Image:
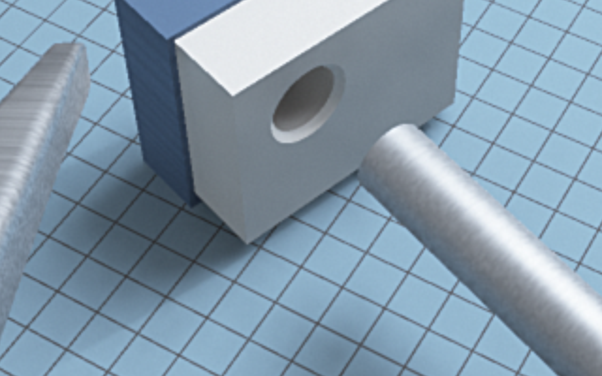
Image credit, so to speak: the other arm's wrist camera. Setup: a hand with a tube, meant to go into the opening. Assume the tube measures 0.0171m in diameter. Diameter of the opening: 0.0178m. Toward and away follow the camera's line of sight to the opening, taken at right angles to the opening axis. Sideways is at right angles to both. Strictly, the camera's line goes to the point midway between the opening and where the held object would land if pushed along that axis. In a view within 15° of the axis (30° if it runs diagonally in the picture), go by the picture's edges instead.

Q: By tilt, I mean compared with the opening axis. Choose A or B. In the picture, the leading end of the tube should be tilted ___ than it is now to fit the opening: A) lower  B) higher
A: A

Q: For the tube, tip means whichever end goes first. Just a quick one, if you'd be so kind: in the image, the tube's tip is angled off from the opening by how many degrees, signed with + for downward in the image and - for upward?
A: -2°

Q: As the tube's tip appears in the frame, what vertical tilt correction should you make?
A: Tip tilted down

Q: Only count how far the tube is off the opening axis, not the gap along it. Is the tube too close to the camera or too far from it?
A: Too close

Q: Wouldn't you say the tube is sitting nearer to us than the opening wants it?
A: Yes

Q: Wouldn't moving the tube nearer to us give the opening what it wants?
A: No

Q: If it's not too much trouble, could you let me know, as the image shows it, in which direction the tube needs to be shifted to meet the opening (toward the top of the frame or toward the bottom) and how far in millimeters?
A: Toward the bottom of the frame, 3.1 mm

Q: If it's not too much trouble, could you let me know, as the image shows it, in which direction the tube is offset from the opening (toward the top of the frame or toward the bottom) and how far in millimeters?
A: Toward the top of the frame, 3.1 mm
